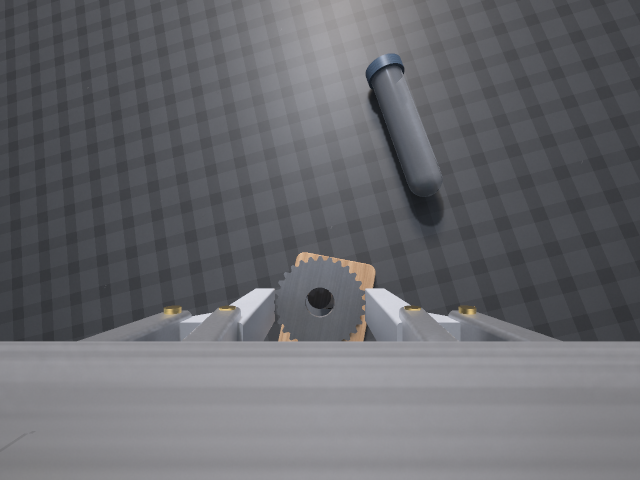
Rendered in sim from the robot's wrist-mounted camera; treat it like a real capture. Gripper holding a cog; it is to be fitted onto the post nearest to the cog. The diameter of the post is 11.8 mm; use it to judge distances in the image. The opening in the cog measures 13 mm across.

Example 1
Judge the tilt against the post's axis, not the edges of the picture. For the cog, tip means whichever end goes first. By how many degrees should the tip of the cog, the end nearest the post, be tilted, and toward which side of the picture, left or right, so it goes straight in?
7° to the right

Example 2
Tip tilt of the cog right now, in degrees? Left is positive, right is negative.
+7°

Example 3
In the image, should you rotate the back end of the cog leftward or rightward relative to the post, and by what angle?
Leftward, 7°

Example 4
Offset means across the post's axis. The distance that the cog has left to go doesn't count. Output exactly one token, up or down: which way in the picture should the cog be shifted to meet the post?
up

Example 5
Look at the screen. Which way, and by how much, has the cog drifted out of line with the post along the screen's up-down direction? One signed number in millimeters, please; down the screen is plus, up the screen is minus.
+2.7 mm

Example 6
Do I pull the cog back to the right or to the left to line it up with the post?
left

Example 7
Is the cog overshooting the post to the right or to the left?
right

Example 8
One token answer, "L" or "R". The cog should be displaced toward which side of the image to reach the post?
L
